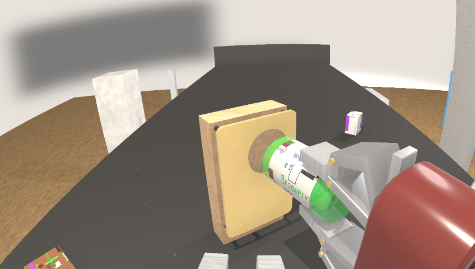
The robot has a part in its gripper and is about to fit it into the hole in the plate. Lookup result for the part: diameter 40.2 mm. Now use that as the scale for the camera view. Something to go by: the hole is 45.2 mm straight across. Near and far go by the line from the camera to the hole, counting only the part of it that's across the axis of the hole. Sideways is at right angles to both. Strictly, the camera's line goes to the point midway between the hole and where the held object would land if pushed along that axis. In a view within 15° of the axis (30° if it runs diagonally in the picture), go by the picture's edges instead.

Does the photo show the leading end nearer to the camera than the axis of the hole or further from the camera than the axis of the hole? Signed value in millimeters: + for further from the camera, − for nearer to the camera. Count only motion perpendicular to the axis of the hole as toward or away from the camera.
-1

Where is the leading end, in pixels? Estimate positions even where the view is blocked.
(279, 157)

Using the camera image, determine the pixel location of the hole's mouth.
(269, 152)

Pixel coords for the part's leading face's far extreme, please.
(291, 164)

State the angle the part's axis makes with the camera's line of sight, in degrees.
46°

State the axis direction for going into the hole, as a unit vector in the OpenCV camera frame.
[-0.48, -0.32, 0.82]

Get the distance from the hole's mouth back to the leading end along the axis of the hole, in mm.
16 mm

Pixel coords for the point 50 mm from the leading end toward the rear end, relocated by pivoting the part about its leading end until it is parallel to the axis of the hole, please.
(319, 182)

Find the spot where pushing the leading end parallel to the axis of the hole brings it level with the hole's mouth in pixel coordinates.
(269, 150)
